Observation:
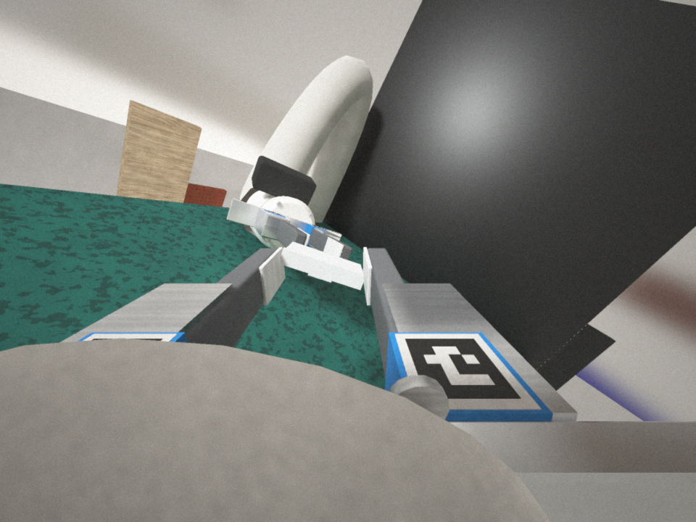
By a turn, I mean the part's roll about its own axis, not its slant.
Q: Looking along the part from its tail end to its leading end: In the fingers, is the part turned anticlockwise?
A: no
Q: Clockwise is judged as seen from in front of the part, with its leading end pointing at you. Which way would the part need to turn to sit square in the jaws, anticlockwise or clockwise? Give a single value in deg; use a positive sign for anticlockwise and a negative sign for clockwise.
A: -20
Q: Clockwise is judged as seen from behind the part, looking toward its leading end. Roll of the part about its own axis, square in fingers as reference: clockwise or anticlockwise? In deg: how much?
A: clockwise, 20 degrees
